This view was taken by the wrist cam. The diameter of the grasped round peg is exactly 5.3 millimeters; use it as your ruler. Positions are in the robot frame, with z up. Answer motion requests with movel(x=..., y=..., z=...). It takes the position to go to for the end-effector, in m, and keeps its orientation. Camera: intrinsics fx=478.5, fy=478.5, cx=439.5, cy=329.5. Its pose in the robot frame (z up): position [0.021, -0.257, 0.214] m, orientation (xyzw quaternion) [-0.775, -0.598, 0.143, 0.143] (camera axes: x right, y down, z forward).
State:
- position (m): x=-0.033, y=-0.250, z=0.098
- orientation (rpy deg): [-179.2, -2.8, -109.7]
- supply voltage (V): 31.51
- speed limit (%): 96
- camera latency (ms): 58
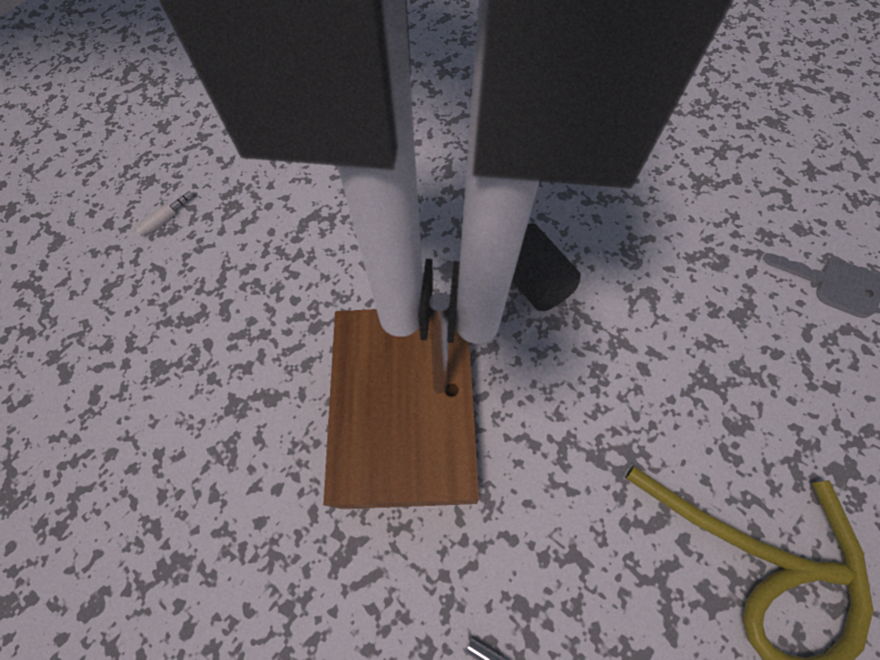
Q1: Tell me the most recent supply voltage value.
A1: 31.51 V
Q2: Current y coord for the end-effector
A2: -0.250
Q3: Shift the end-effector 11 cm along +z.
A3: movel(x=-0.033, y=-0.250, z=0.208)
